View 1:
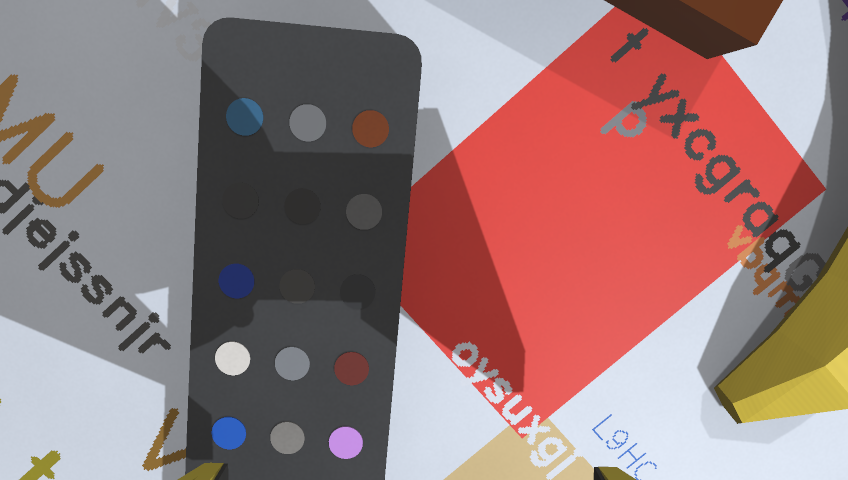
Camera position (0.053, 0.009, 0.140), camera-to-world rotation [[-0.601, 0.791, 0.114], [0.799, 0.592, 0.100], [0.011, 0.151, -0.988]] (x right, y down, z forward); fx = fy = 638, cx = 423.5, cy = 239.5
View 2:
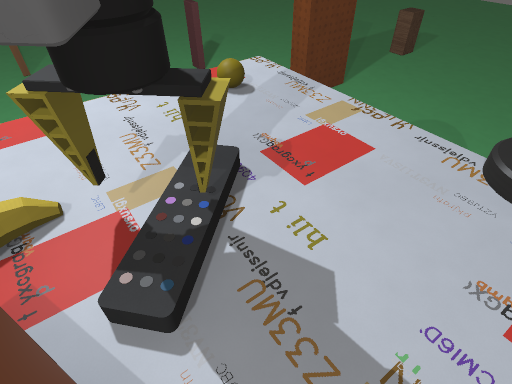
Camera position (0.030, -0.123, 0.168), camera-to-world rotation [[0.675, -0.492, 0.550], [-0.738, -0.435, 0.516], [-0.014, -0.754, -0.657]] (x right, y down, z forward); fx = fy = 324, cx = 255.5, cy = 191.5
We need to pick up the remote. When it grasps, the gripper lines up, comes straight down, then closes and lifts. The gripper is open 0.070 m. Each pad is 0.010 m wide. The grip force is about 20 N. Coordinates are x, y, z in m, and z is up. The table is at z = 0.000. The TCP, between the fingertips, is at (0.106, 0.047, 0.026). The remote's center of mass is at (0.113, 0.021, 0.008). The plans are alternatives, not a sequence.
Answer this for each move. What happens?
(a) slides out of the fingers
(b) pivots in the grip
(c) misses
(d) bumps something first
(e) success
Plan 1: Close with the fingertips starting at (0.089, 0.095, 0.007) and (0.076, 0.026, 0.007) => d
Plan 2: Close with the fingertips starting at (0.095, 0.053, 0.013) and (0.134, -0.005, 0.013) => e
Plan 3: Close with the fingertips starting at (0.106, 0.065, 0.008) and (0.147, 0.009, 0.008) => e
